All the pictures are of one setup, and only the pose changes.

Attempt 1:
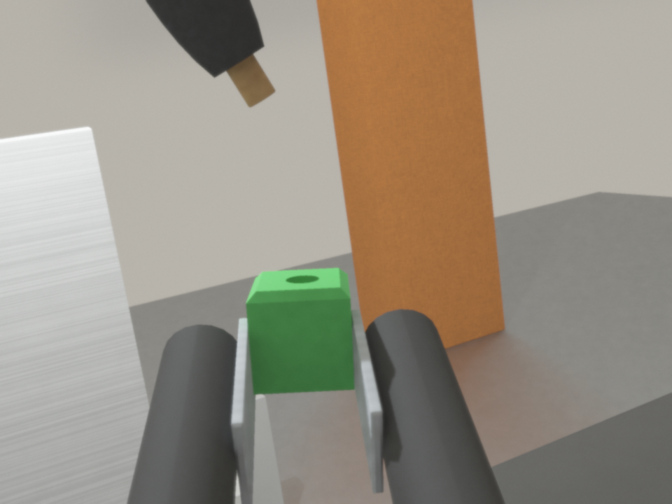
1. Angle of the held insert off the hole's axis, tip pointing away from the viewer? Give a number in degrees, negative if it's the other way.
5

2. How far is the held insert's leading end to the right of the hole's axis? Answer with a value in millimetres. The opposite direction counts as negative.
-4.5

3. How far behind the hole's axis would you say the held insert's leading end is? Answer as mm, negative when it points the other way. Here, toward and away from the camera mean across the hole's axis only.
-1.1
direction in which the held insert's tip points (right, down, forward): [0.51, 0.81, 0.29]

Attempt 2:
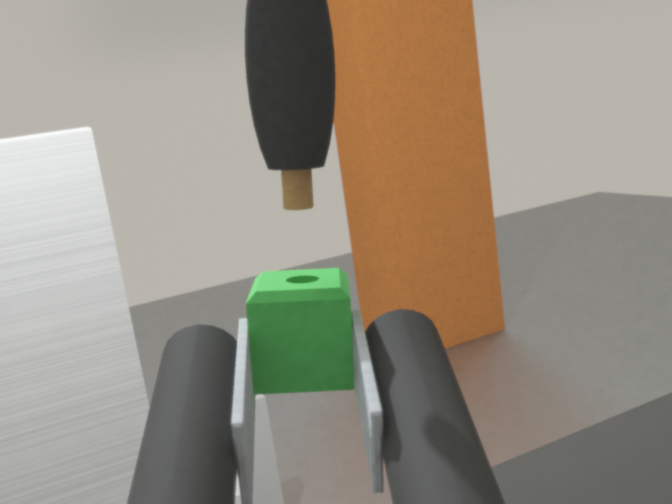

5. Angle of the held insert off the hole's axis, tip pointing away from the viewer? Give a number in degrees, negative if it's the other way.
0

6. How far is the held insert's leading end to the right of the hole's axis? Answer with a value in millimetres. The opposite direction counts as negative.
0.0

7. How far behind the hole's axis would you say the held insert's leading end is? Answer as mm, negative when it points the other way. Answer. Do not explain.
0.0
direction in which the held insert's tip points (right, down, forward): [0.05, 0.98, 0.21]

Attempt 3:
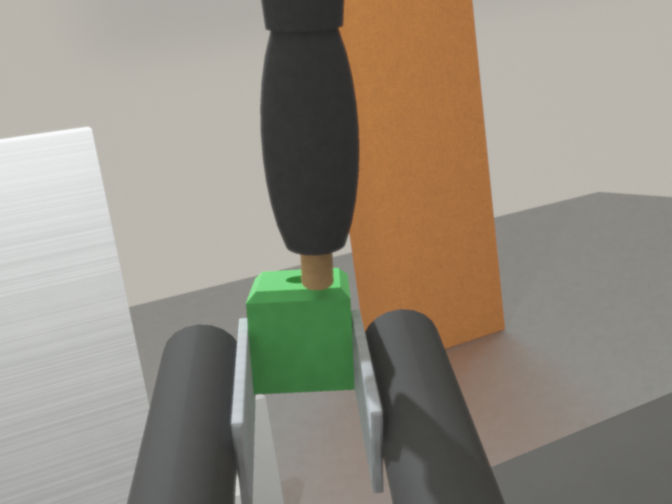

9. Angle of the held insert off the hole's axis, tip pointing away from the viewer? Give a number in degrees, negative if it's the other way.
11

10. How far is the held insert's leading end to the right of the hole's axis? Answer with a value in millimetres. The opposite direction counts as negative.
2.3

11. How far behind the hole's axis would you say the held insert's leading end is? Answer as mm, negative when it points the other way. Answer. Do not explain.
-8.2
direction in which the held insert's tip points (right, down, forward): [0.04, 0.92, 0.39]

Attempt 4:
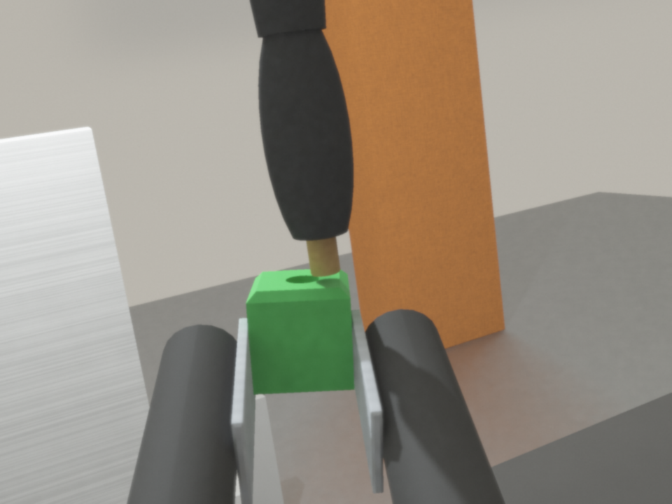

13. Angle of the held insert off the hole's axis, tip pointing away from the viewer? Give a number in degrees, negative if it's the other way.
2

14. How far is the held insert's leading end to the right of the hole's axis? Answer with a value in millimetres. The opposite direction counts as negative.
3.7

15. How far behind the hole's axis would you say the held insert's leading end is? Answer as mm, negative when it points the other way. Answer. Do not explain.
-0.9
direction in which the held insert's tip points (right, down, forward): [0.13, 0.96, 0.24]

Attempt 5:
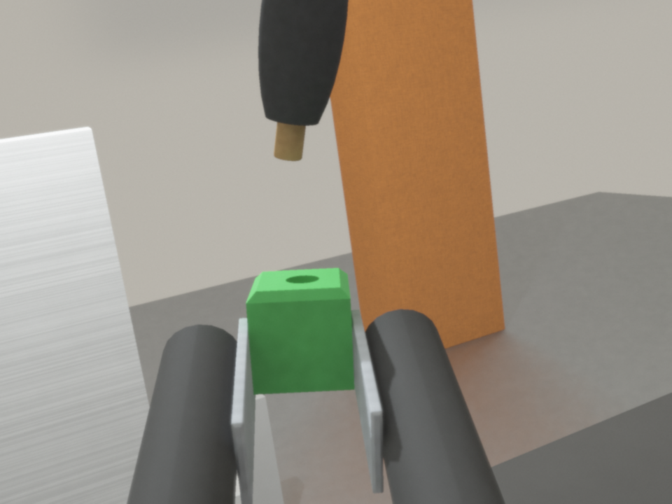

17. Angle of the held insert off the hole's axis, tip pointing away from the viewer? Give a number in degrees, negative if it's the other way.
9

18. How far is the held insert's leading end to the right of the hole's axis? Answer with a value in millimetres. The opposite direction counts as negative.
-1.2

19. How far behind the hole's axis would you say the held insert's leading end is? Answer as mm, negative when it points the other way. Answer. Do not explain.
8.6
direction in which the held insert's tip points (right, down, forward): [-0.13, 0.93, 0.35]

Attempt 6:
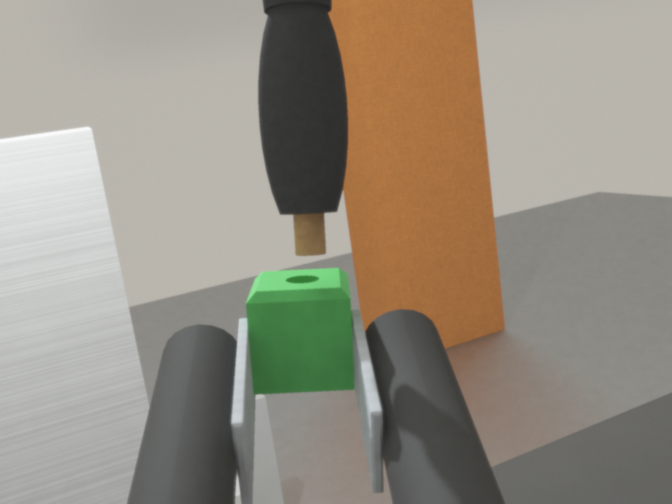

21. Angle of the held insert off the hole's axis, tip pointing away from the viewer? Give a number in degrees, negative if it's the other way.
-8

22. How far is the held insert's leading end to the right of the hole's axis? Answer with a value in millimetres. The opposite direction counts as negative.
1.5

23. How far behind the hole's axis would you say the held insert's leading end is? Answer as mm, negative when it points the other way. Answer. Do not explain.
-3.8
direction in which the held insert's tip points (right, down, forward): [0.05, 1.00, 0.08]

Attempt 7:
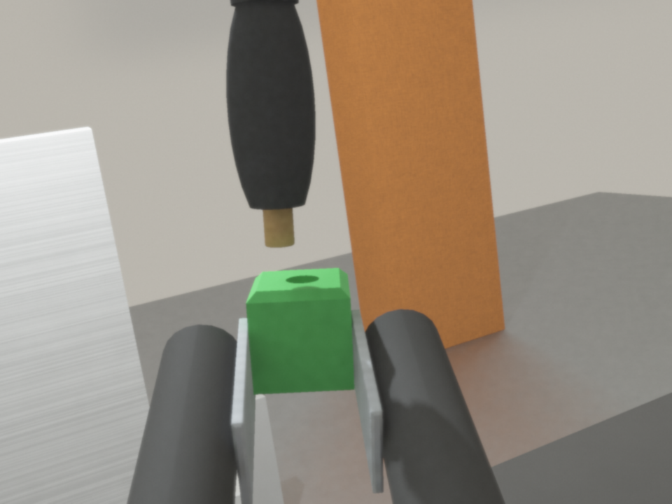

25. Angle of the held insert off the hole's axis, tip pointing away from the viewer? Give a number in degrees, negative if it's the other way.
0

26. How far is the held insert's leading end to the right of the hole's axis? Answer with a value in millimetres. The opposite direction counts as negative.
-3.3

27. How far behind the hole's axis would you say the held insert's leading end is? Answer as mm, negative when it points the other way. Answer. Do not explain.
1.1
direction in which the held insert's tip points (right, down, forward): [0.05, 0.98, 0.21]

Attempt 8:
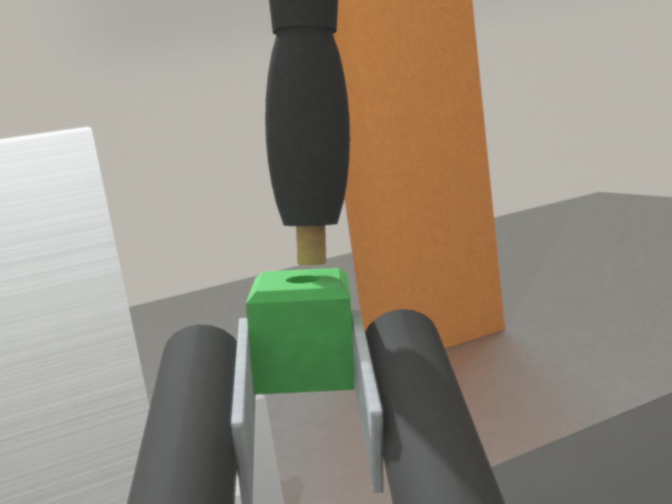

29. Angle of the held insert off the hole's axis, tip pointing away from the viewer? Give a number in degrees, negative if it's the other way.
-6

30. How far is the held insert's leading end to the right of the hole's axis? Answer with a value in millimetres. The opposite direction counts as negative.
1.6

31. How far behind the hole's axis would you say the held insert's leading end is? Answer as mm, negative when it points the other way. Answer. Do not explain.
2.1
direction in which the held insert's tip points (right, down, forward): [0.03, 1.00, 0.10]
